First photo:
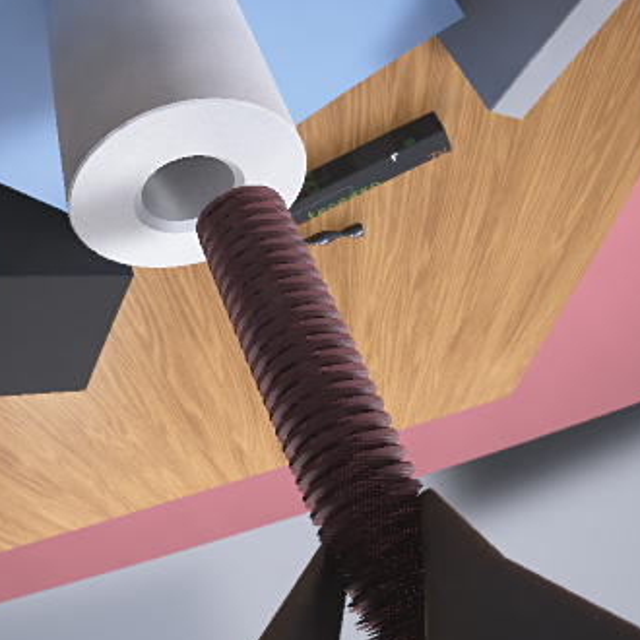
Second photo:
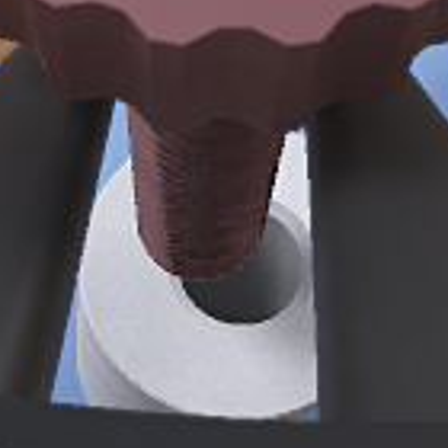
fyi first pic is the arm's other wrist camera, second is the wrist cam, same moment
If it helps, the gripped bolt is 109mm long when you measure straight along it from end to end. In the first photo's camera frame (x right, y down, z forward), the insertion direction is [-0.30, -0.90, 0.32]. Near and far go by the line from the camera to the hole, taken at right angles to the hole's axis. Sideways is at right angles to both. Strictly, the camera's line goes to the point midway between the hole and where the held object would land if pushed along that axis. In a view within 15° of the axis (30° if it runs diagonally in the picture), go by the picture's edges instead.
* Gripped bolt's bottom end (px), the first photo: [239, 217]
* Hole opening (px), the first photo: [190, 196]
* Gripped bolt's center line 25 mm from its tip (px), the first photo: [281, 309]
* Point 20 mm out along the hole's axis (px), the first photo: [211, 268]
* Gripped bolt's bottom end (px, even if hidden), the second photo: [200, 223]
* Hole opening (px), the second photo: [242, 262]
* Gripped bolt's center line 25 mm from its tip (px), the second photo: [204, 168]
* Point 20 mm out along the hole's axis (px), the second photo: [261, 225]
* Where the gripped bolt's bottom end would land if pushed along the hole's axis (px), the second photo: [194, 242]
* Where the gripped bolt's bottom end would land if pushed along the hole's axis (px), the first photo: [228, 183]
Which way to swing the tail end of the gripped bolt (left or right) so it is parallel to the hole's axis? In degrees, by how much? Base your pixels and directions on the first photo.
4.1 degrees left
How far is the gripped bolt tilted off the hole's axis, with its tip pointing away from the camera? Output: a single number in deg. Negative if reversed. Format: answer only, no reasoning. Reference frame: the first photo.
2.2
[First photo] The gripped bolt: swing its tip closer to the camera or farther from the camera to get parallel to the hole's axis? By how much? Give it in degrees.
2.2 degrees closer
